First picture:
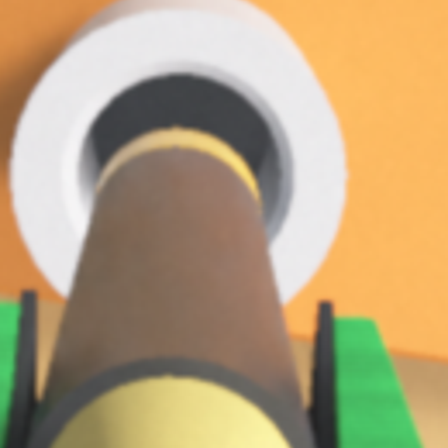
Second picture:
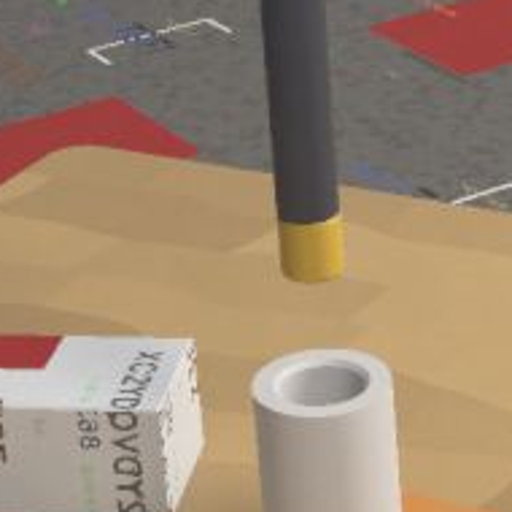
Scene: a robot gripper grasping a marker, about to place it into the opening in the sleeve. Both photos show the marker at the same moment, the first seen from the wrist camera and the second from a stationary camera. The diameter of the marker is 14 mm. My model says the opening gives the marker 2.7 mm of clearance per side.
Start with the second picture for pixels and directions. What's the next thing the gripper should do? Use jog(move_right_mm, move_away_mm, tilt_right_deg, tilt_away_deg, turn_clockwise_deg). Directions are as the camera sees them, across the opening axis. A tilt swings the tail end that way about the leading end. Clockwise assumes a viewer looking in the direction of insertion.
jog(0.1, -0.1, 0, 0, 0)
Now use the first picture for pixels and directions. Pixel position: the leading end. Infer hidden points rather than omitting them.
(176, 211)
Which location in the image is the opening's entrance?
(178, 176)
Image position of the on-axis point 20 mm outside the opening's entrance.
(178, 201)
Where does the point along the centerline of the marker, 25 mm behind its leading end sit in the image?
(175, 251)
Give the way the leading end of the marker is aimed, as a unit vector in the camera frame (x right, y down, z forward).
[-0.03, -0.09, 1.00]
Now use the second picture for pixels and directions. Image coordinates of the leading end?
(312, 271)
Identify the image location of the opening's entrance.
(321, 382)
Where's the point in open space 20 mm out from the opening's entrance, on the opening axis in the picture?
(315, 299)
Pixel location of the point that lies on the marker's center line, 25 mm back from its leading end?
(304, 165)
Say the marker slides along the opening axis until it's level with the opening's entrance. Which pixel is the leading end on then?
(321, 381)
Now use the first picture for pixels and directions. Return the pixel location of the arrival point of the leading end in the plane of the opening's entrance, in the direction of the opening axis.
(177, 176)
